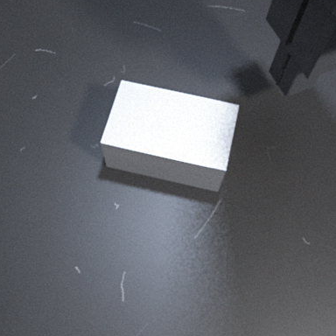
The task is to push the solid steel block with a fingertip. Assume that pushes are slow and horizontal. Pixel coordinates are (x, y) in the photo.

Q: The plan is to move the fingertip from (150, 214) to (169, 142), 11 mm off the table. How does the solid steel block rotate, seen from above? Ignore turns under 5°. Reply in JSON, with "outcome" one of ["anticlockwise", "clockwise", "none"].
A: {"outcome": "none"}
